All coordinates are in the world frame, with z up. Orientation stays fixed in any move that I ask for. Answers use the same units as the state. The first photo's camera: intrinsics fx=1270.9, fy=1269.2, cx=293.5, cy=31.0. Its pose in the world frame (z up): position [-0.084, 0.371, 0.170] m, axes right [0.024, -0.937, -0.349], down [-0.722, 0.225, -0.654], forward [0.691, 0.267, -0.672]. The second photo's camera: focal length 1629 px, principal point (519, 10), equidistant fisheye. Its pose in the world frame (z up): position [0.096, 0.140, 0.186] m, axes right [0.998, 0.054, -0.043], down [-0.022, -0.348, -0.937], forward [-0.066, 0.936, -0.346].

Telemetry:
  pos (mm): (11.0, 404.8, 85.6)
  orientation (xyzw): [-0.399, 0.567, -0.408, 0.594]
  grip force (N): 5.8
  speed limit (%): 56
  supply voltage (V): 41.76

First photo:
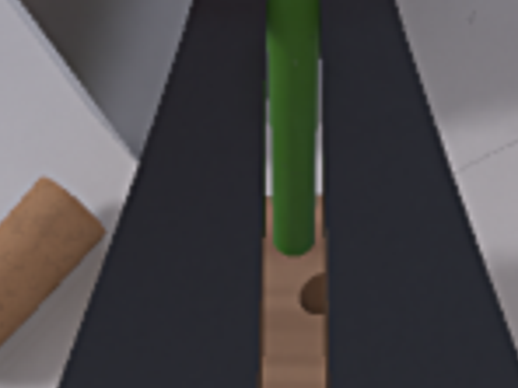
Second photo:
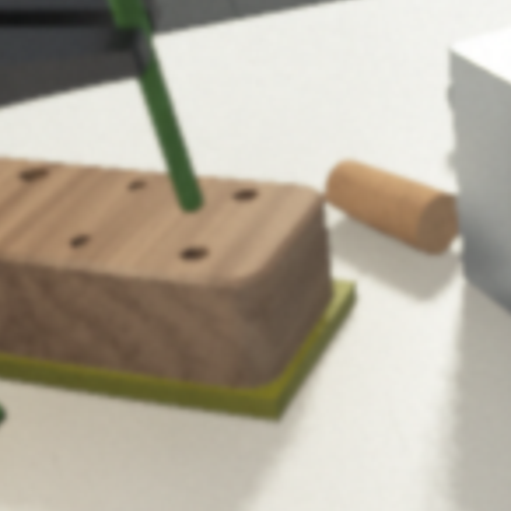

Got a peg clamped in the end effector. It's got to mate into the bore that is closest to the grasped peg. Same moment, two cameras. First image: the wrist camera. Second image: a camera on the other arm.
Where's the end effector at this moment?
(11.0, 404.8, 85.6)

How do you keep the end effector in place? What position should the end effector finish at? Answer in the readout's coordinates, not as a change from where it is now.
(11.0, 404.8, 85.6)

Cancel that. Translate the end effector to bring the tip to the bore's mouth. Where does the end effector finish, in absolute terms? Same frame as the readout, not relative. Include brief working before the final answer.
Now at (11.0, 404.8, 85.6)
Move by (-1.1, 0.4, -11.7)
x: 11.0 - 1.1 = 9.9
y: 404.8 + 0.4 = 405.2
z: 85.6 - 11.7 = 73.9
Final answer: (9.9, 405.2, 73.9)
